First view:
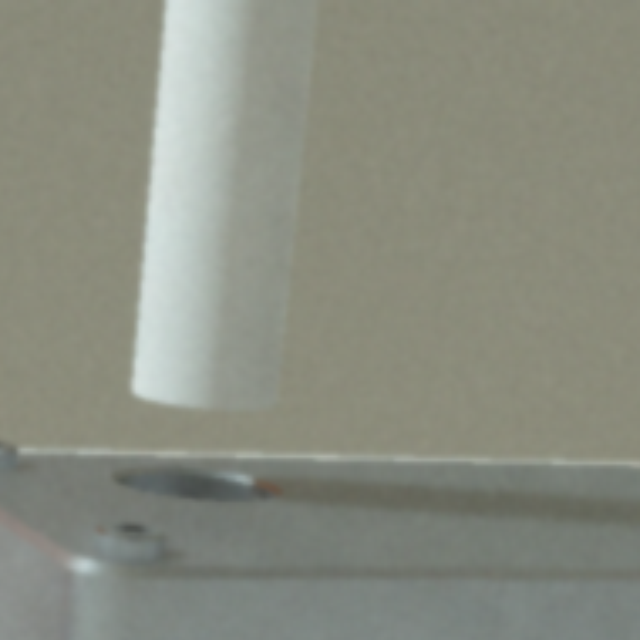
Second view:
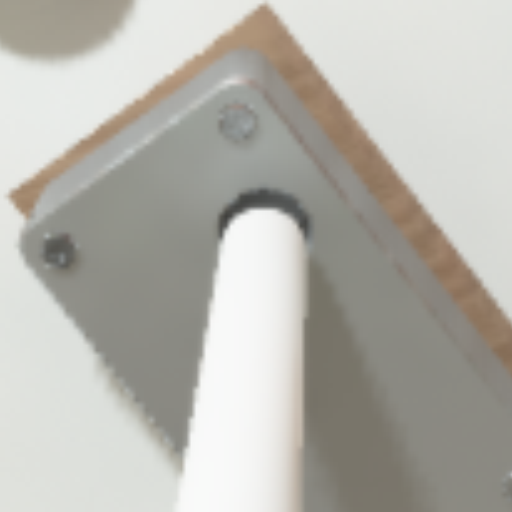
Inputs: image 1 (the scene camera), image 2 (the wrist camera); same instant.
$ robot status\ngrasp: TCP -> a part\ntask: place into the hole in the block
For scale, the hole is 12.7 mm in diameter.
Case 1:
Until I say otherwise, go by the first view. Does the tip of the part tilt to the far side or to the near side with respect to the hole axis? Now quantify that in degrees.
0°
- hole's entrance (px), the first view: (196, 483)
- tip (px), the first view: (204, 397)
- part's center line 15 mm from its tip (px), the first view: (223, 201)
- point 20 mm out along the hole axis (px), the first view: (221, 225)
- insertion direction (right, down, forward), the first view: [-0.09, 0.95, 0.30]
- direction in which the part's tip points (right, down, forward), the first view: [-0.09, 0.95, 0.30]
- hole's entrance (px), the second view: (264, 234)
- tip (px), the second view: (263, 248)
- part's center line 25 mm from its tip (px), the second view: (258, 305)
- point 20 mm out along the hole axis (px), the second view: (261, 277)
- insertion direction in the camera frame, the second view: [0.12, -0.05, 0.99]
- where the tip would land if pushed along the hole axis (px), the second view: (264, 234)
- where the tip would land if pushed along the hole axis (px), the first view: (196, 483)
